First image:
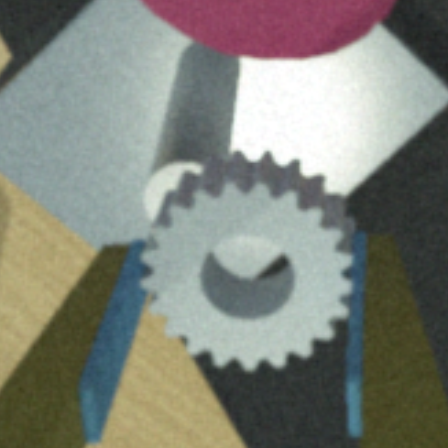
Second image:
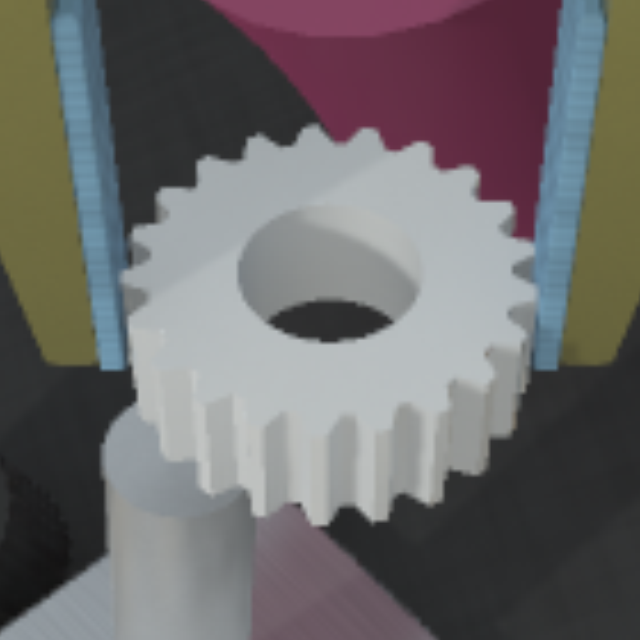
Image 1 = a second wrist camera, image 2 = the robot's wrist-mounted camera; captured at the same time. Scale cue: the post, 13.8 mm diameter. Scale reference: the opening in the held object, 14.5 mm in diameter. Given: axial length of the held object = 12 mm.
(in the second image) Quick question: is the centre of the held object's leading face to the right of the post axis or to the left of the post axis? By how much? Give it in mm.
Right, 12.4 mm
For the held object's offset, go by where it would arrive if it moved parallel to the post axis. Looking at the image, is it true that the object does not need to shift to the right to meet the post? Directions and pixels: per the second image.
Yes
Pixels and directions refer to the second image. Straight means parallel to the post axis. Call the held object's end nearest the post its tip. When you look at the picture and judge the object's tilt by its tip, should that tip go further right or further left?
The tip should go further left.
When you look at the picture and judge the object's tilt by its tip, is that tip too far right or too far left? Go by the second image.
The tip is too far right.
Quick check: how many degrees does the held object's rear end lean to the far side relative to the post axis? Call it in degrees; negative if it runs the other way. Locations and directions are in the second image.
1
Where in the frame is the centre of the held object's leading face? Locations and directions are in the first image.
(255, 239)
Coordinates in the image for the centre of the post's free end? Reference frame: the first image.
(185, 199)
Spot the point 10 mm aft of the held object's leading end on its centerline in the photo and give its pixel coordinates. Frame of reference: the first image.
(248, 271)
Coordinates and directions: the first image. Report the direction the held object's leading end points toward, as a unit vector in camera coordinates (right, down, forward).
[0.00, -0.34, 0.94]
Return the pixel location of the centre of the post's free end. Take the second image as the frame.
(180, 453)
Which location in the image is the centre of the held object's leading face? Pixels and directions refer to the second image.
(330, 365)
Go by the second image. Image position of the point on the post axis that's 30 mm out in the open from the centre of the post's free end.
(180, 232)
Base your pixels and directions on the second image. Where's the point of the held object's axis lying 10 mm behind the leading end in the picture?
(330, 288)
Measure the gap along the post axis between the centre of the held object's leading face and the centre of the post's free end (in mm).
14.1 mm
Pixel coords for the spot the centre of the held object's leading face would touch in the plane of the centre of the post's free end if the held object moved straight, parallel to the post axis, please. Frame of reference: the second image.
(320, 461)
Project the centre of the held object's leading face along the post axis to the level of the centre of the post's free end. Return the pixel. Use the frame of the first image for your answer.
(258, 197)
